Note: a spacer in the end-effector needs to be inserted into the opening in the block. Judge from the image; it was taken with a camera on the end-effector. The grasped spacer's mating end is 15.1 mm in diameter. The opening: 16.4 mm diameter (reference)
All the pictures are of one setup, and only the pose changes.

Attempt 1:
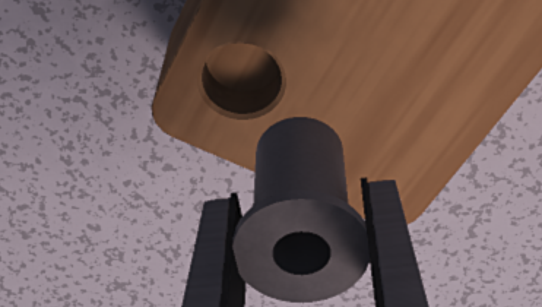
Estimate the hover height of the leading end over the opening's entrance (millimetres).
28.4 mm

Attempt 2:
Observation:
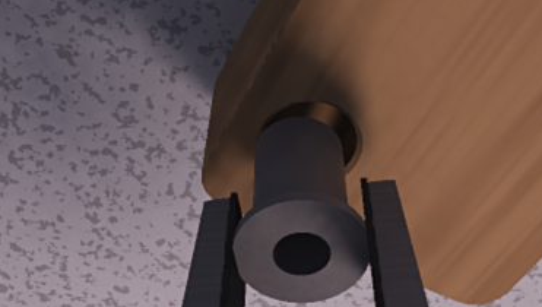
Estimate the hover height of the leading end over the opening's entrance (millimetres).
0.2 mm

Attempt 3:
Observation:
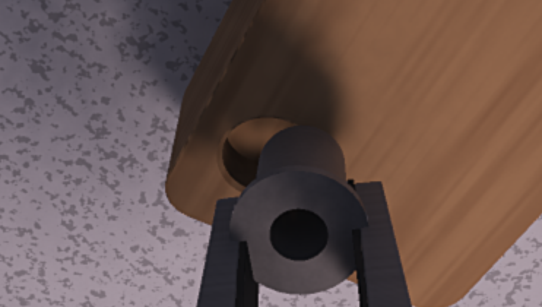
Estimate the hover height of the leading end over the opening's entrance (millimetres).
3.9 mm

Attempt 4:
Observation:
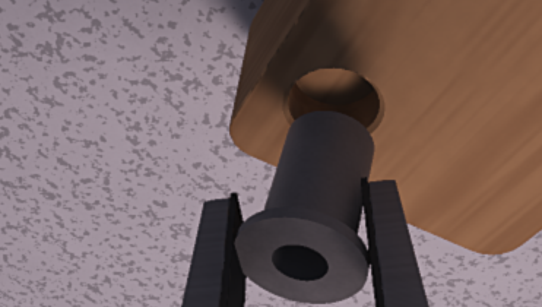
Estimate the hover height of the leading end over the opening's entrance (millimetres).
9.2 mm

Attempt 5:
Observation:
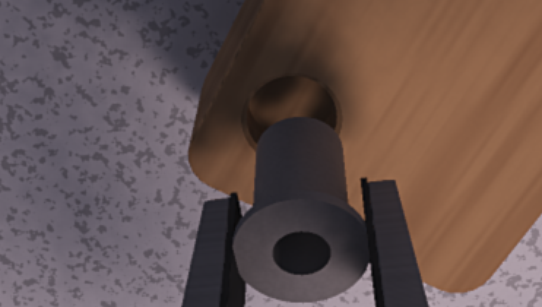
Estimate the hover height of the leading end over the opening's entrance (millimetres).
7.8 mm

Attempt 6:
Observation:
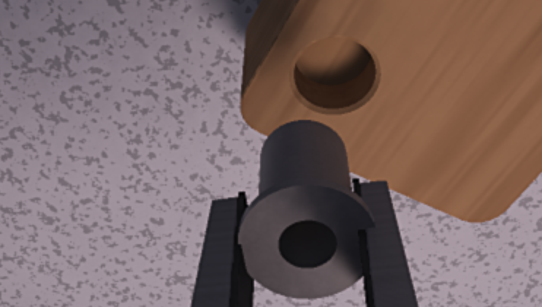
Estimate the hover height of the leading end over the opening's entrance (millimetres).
25.8 mm
